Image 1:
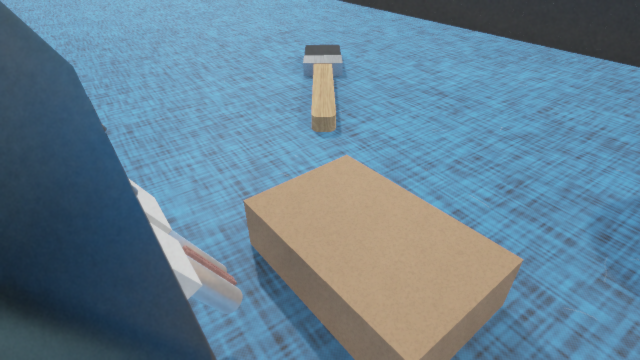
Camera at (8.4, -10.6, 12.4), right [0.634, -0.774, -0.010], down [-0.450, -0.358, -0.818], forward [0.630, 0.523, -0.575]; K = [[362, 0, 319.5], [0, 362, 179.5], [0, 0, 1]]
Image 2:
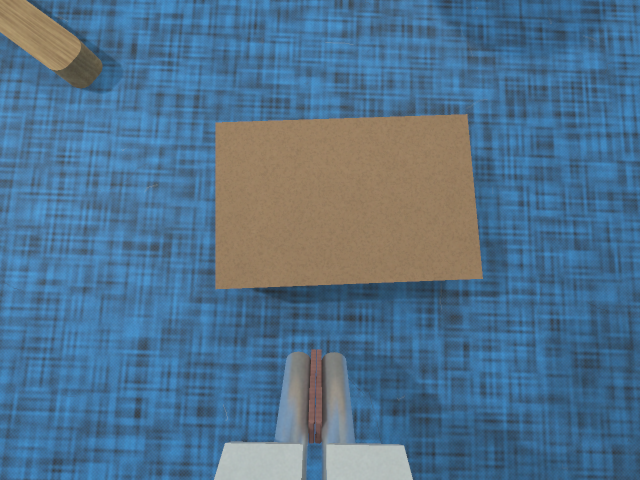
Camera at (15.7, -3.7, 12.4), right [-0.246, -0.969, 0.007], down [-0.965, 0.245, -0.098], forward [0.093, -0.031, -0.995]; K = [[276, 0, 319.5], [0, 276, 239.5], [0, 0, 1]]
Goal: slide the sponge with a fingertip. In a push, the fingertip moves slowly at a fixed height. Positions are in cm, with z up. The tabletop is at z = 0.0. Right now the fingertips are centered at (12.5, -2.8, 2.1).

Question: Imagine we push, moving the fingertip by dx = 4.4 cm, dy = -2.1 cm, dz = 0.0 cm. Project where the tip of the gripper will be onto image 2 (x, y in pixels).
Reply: (342, 225)

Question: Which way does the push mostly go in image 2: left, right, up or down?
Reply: up

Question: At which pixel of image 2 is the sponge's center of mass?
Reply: (342, 206)

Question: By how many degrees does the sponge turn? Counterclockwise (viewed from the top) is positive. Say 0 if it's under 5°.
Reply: 0
